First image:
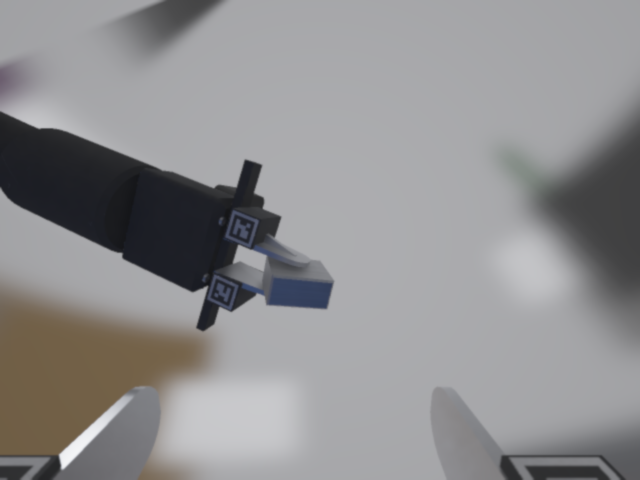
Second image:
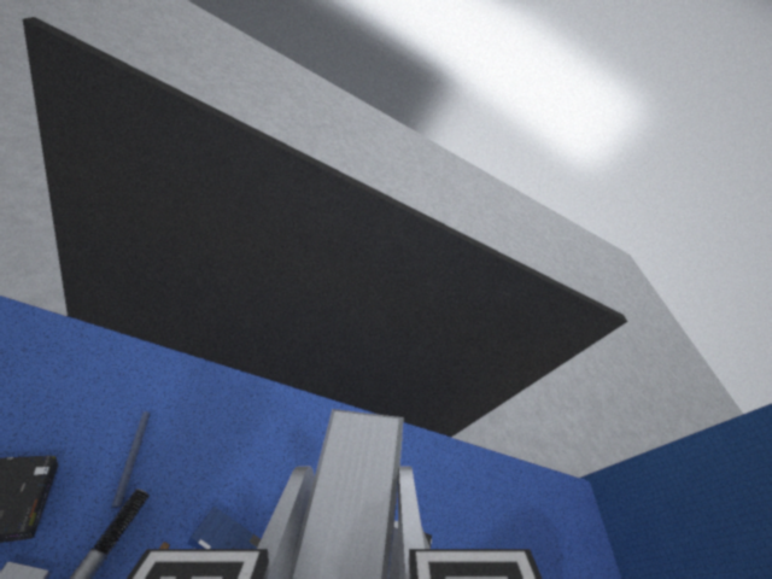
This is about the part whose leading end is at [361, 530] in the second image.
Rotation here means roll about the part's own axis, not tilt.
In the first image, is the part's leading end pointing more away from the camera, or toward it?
toward
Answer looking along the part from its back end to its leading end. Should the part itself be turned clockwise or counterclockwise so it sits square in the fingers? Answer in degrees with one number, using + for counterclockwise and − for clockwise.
+7
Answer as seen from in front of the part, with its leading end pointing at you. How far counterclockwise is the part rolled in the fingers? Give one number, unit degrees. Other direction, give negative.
+7
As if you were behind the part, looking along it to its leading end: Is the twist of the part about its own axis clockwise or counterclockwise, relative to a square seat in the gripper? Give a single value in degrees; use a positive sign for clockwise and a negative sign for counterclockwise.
+7
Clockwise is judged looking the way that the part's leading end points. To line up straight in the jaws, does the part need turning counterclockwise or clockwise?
counterclockwise
